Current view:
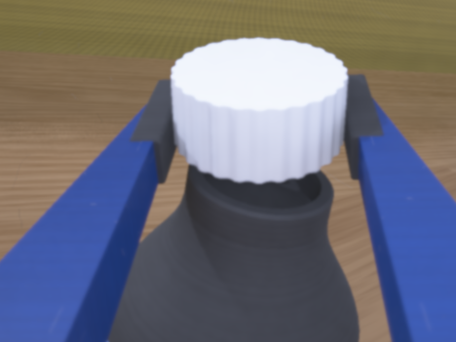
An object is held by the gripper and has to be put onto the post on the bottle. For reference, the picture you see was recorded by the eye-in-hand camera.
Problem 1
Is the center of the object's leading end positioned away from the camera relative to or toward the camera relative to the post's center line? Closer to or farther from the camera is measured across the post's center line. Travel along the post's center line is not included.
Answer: Away

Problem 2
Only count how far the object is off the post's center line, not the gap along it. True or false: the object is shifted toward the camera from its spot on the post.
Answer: False

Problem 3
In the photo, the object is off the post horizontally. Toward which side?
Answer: The left side

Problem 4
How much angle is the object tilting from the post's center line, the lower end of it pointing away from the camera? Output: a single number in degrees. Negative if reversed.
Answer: 7

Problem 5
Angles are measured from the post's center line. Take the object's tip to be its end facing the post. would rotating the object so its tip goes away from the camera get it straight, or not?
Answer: no

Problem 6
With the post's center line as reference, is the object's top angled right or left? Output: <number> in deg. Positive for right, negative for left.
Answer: -9

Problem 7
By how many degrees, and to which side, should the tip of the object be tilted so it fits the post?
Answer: 9° to the left

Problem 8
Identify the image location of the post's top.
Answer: (261, 174)

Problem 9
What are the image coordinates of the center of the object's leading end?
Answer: (259, 133)

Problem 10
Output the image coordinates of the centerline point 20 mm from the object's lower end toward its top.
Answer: (259, 71)

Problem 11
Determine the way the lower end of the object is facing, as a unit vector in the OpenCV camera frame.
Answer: [-0.01, 0.93, 0.36]

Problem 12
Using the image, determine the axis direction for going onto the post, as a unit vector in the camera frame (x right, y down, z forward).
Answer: [-0.17, 0.95, 0.25]

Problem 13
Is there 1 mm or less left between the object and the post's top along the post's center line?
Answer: No

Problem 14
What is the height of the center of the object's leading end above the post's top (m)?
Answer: 0.0121 m

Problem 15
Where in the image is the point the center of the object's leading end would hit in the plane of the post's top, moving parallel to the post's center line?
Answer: (251, 170)

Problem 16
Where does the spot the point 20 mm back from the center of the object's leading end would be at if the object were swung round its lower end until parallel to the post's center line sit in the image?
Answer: (271, 69)
